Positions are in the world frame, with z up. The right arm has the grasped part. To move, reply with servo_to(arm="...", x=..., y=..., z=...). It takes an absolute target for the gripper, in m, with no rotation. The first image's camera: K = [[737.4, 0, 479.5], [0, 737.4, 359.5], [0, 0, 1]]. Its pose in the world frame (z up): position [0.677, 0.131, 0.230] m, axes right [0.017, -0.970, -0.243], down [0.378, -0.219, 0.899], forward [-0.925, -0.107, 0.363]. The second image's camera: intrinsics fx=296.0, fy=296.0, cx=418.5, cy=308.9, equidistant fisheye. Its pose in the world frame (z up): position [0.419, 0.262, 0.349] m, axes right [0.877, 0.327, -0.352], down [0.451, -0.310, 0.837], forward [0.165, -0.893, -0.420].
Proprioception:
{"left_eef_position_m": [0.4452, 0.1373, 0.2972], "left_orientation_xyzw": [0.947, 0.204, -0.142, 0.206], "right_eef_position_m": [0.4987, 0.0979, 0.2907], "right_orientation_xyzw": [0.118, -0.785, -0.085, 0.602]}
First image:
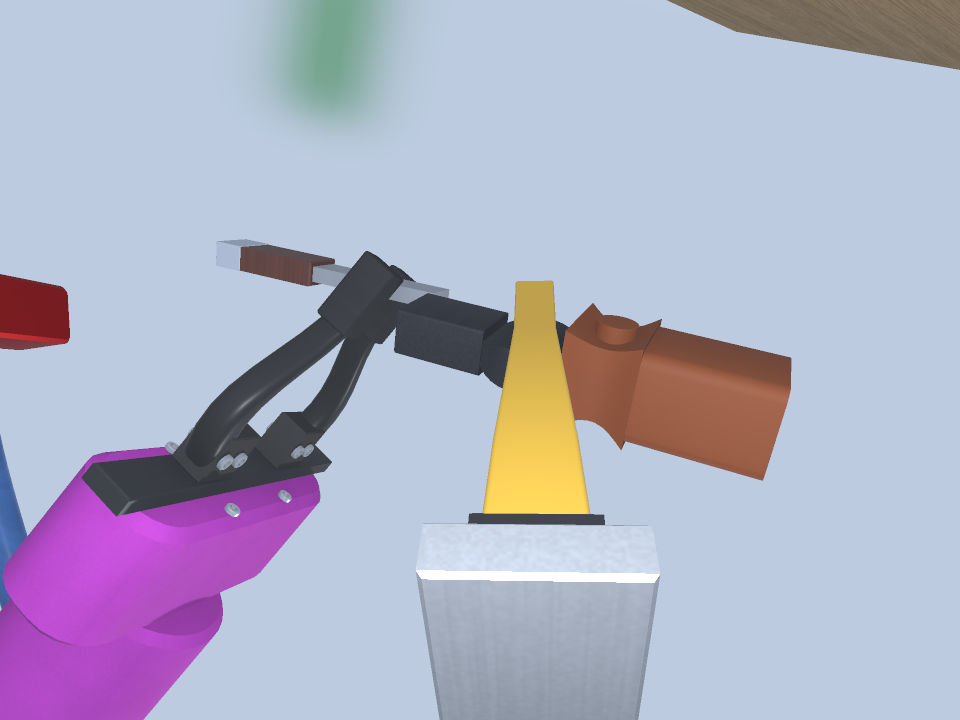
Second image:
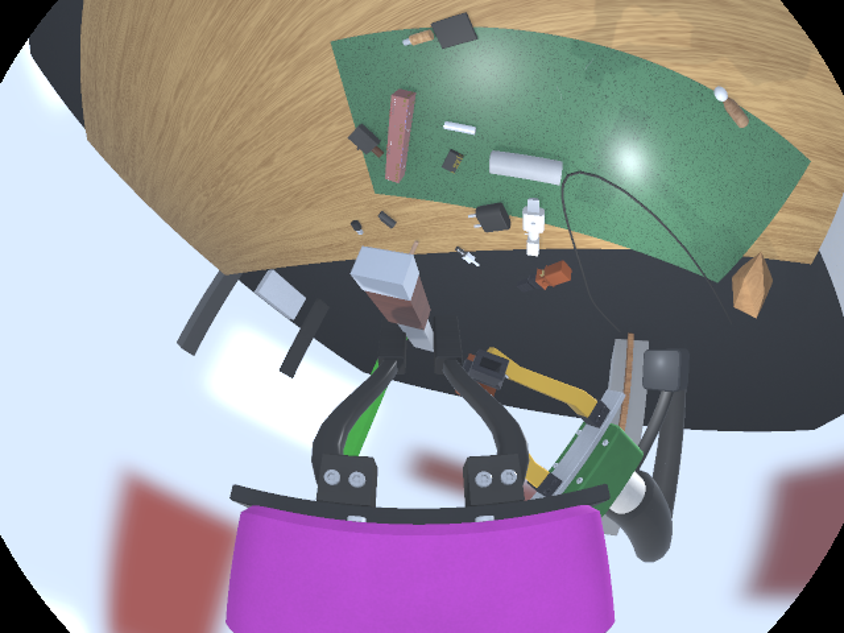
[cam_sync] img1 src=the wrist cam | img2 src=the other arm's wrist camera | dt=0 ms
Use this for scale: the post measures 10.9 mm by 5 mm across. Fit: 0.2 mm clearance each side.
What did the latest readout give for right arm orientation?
[0.118, -0.785, -0.085, 0.602]

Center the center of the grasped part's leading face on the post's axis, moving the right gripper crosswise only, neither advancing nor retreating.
servo_to(arm="right", x=0.4676, y=0.0819, z=0.2924)
